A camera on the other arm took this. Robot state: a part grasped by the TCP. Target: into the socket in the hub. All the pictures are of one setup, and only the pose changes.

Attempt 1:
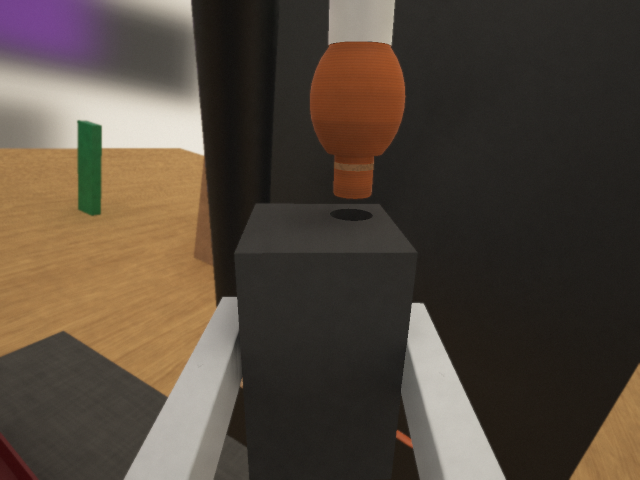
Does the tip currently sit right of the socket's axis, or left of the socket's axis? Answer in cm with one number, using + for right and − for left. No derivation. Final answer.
0.0
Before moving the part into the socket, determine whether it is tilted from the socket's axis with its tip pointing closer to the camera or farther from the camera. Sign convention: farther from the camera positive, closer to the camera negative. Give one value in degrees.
0
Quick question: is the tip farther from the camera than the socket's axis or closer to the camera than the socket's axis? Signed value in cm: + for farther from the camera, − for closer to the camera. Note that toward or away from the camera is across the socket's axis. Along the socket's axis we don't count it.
0.0
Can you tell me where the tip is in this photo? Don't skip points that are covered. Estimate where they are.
(352, 194)

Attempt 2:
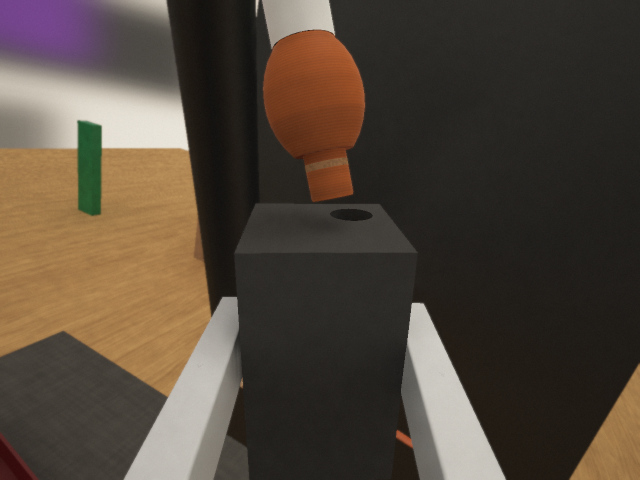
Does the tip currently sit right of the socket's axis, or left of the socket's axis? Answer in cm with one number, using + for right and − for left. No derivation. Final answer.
-0.4
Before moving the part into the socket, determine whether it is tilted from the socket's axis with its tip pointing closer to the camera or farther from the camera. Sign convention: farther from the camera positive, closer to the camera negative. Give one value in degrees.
-12
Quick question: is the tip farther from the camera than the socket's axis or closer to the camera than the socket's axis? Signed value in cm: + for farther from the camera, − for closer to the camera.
-0.9
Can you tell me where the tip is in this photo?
(332, 198)

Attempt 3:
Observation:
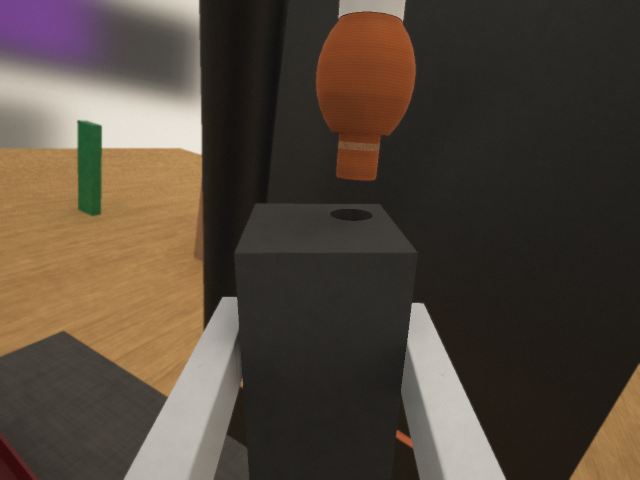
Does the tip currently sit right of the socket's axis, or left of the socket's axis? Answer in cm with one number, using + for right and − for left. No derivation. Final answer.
0.1
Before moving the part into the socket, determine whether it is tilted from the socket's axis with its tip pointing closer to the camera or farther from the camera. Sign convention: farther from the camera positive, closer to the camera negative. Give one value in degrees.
-5
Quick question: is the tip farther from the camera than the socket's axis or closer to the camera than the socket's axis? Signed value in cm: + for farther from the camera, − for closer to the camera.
-0.3
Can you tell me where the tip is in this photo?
(355, 177)

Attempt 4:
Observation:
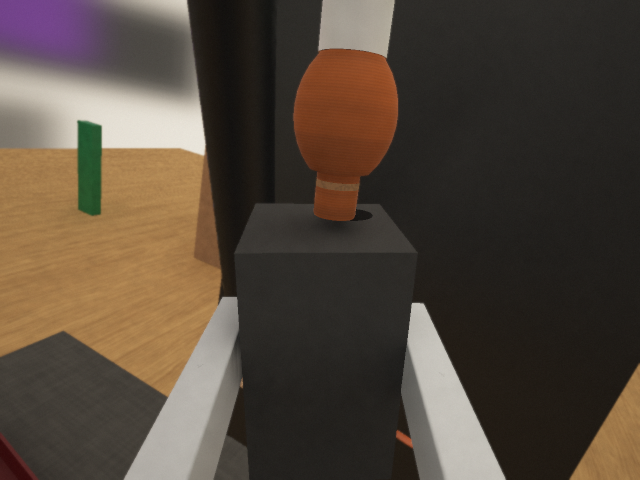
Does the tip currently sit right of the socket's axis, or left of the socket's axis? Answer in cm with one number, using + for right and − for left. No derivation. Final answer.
-0.4
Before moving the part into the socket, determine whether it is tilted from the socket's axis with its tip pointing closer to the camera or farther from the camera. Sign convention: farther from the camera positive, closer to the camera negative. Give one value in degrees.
-3
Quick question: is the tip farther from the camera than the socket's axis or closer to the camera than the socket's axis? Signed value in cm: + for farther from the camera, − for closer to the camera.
-1.0
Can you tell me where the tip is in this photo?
(333, 215)

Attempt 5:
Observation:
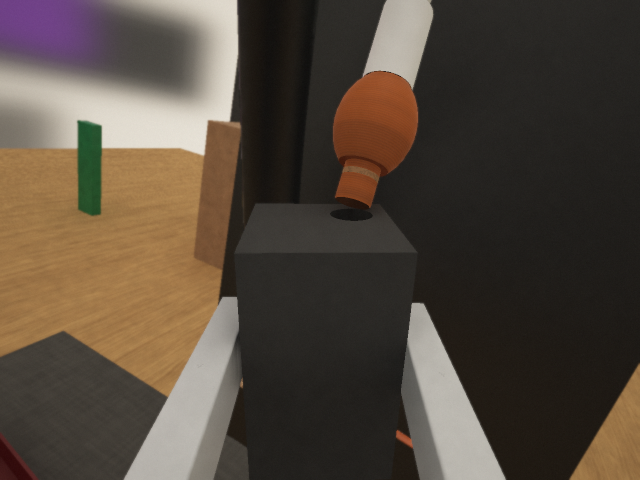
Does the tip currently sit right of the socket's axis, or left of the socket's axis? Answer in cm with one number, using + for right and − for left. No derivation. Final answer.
0.0
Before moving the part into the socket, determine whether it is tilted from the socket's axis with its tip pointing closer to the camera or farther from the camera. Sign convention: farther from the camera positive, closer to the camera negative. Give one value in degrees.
-29
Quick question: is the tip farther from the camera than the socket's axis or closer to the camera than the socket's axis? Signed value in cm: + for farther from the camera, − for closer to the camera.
0.2
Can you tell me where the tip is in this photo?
(352, 203)

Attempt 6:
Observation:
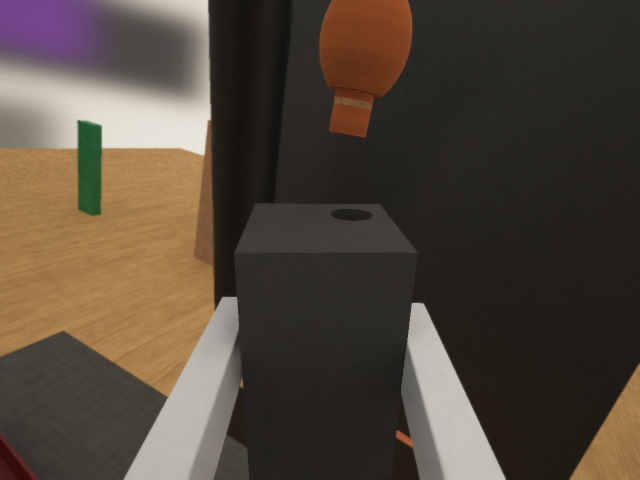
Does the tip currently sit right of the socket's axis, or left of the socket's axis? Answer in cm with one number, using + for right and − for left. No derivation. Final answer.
-0.2
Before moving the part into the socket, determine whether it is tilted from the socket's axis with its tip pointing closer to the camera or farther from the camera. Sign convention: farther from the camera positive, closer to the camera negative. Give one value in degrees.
-4
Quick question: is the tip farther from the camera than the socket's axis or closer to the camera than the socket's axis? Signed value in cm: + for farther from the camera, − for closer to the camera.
0.7
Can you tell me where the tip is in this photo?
(347, 134)

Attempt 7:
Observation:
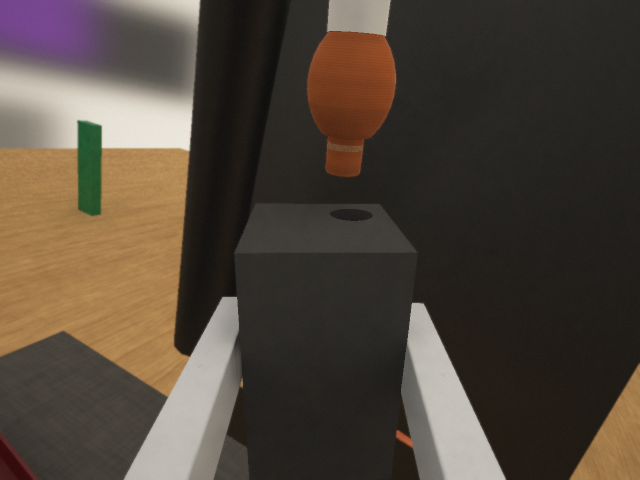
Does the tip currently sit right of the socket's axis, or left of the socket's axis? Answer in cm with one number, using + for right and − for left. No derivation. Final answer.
-0.3
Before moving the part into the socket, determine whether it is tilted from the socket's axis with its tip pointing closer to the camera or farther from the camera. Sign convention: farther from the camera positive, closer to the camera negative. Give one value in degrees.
6
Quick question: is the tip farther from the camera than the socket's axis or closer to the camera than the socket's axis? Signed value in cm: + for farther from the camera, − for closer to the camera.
1.0
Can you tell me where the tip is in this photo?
(342, 171)
